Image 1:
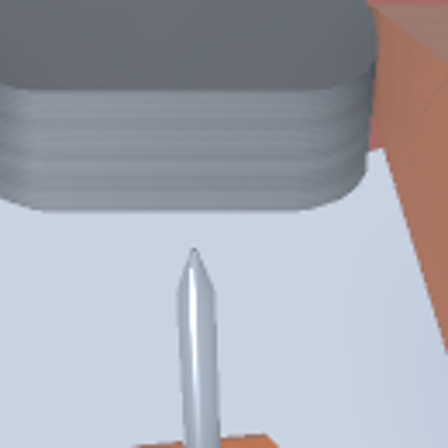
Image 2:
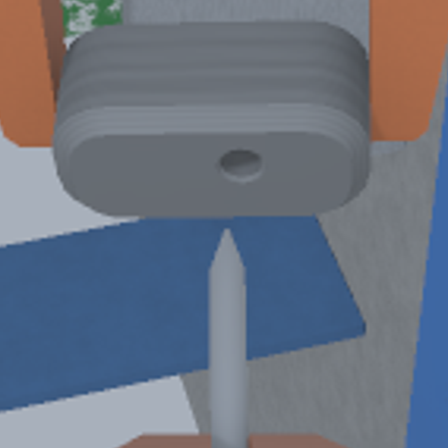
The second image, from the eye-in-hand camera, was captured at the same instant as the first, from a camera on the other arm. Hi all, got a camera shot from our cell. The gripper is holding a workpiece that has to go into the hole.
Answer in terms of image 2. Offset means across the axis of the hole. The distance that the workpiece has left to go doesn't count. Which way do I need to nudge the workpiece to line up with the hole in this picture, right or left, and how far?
Right, 1 mm
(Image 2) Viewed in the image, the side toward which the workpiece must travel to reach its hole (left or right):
Right
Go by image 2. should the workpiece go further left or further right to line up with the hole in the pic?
further right
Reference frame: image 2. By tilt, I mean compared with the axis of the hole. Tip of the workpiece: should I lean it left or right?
Right.
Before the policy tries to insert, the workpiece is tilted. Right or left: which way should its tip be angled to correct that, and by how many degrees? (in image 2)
Right, 3 degrees
